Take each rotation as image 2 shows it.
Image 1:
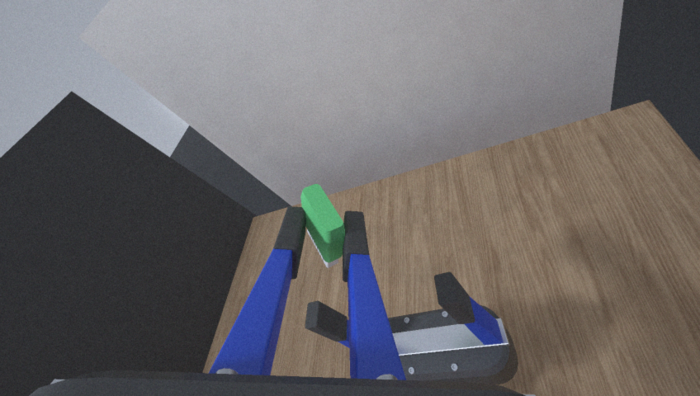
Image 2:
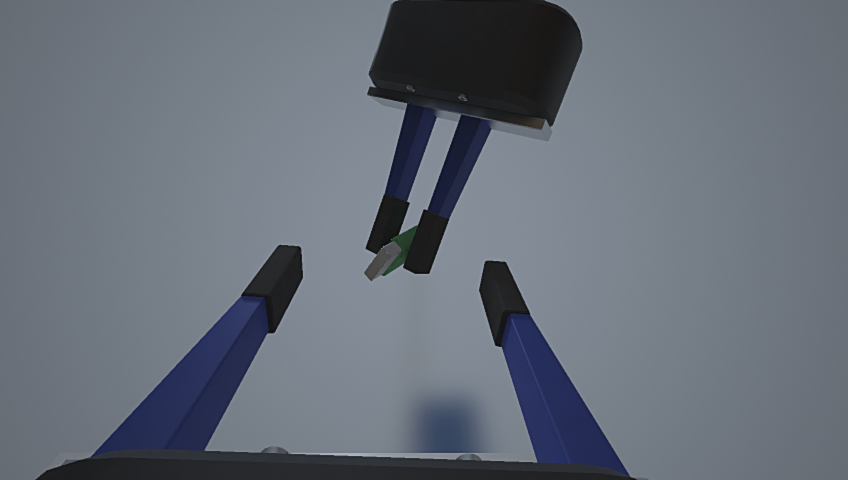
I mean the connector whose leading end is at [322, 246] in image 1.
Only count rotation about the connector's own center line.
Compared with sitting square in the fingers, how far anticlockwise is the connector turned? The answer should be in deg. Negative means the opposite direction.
-30.7
